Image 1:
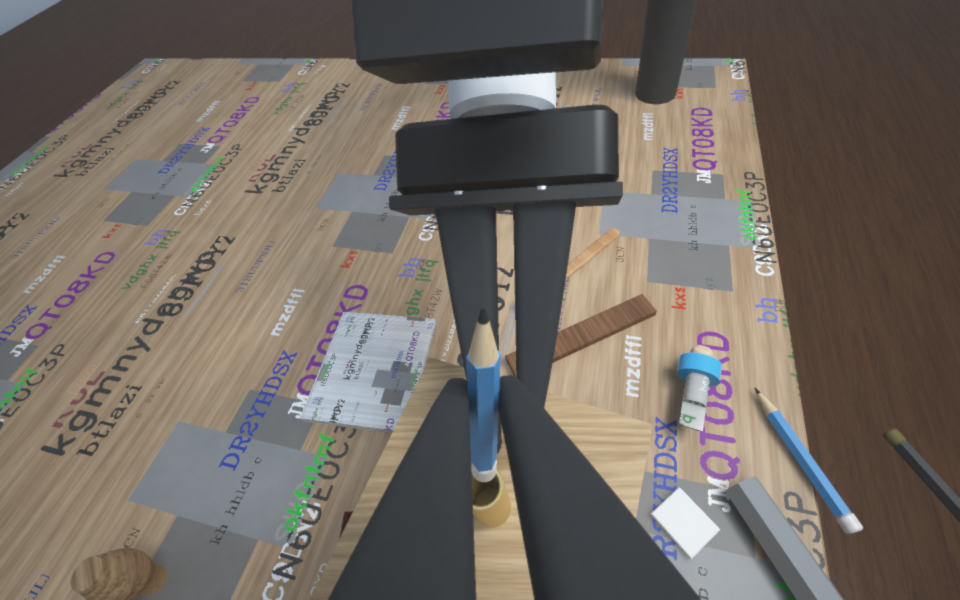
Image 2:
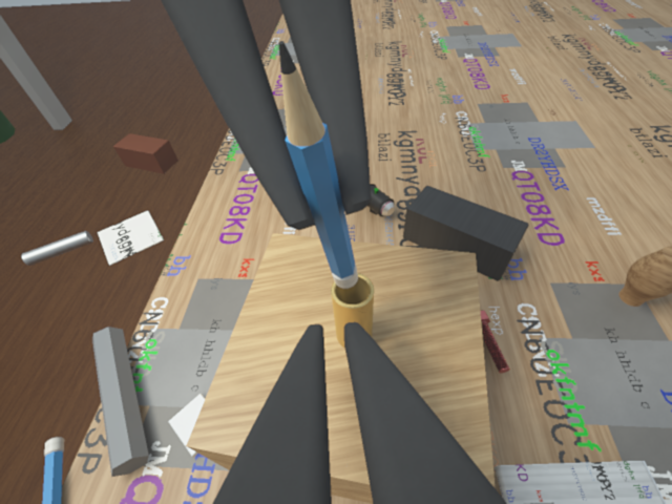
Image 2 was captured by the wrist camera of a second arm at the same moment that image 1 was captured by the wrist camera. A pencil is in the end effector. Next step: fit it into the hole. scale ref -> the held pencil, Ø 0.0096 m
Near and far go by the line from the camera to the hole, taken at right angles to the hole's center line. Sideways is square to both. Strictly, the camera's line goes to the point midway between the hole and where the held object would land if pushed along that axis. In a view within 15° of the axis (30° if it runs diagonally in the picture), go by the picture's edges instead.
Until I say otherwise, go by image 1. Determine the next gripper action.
Swing the pencil's back end 10° to the left and 5° nearer to the camera, pivoting on its bottom. Shift the pencil 4 mm to the left. Then guide it straight in.
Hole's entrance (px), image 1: x=480, y=485
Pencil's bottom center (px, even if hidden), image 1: x=484, y=470
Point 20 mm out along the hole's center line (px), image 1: x=473, y=472
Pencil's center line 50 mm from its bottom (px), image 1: x=483, y=400
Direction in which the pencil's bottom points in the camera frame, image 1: [0.00, 0.71, 0.70]
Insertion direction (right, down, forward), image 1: [0.12, 0.59, 0.80]
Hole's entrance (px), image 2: x=352, y=289
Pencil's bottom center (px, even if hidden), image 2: x=346, y=278
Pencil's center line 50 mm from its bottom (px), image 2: x=324, y=198
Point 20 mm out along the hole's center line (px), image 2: x=351, y=259
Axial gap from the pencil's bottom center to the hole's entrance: 12 mm
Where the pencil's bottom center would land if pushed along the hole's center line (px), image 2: x=347, y=295
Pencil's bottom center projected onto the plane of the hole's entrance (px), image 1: x=487, y=478
